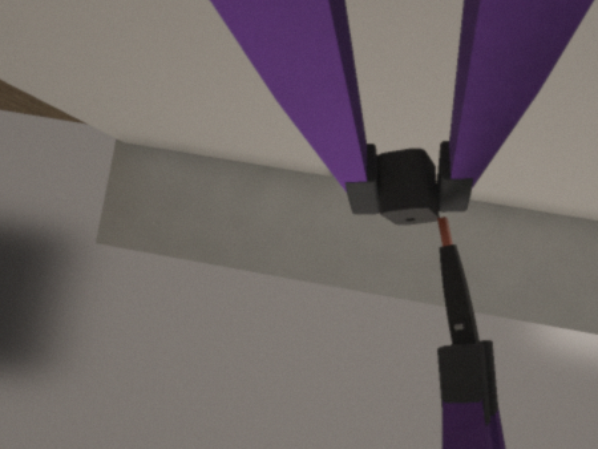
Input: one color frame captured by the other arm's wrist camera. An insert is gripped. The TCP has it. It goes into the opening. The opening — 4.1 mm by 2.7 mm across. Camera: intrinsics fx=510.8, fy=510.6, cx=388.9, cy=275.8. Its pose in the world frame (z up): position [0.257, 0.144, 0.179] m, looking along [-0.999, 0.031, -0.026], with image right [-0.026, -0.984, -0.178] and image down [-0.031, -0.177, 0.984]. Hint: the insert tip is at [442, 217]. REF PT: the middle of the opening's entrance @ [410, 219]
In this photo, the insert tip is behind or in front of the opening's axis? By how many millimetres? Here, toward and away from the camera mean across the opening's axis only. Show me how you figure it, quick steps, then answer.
Leading end at [442, 217], opening at [410, 219]
Gap along the axis ≈ 0.7 mm
Pushed straight in, it lands at [442, 215]
Its miss has a component of 1.5 px toward the viewer
Scale that way ≈ 0.67 px/mm
Offset = 1.5 / 0.67 = 2.2 mm
So: 2.2 mm in front
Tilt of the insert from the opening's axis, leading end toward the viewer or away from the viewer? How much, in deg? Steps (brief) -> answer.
If it were straight, the insert would be seen about 79° from end-on
It's seen about 83° from end-on
Its rear end leans 83 - 79 = 4° away from the viewer, so its leading end points toward the viewer
So: 4° toward
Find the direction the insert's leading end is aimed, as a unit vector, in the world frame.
[0.00, 0.35, -0.94]
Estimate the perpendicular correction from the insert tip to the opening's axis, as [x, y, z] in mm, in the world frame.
[-2.7, 8.6, 2.4]
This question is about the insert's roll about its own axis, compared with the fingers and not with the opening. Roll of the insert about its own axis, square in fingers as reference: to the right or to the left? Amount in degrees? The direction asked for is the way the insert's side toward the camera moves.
Hard to tell from this view: probably between 37° left and 10° right. I'd look again from closer, or from another side.
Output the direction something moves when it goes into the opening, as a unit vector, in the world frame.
[-0.05, 0.25, -0.97]
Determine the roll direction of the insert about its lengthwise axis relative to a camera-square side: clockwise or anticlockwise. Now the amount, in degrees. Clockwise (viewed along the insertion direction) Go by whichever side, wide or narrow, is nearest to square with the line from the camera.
Can't tell exactly from this view: probably between 20° clockwise and 28° anticlockwise. A closer look or another angle would help.
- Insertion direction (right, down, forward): [-0.07, -0.99, 0.08]
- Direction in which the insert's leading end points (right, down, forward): [-0.18, -0.98, 0.03]
